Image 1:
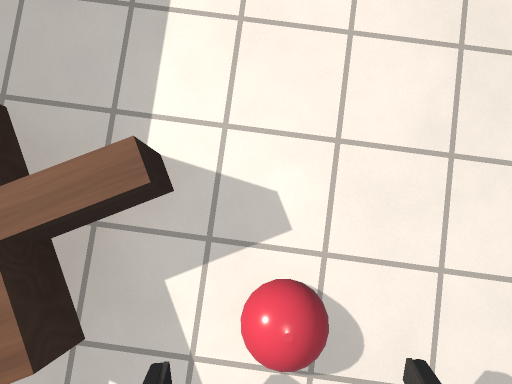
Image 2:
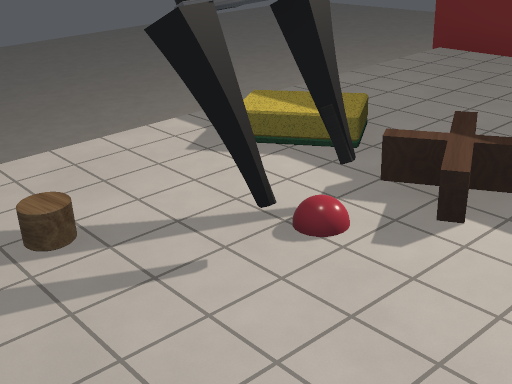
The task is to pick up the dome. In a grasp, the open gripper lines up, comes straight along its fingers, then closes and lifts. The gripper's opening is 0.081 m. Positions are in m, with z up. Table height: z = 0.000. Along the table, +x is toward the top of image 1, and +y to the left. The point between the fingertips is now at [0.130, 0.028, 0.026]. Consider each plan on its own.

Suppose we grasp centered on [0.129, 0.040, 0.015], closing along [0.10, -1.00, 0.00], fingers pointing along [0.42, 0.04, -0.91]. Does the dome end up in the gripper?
No

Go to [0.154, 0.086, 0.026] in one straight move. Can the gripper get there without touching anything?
No

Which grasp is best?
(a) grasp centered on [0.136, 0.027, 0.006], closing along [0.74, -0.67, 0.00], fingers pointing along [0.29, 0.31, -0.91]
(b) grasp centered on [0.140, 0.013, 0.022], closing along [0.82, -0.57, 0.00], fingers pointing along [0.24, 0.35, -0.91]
(a)

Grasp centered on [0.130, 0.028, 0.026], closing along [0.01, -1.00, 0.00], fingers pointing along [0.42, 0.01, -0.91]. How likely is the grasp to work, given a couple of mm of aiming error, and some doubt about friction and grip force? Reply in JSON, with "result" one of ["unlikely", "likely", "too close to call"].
{"result": "unlikely"}

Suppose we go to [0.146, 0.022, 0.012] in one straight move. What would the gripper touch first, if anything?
Nothing

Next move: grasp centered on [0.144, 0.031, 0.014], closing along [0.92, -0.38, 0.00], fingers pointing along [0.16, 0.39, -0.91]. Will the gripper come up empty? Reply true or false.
true

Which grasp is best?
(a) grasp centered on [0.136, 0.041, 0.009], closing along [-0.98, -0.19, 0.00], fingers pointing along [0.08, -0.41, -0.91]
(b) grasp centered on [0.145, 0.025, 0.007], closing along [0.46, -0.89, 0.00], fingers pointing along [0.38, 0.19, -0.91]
(b)
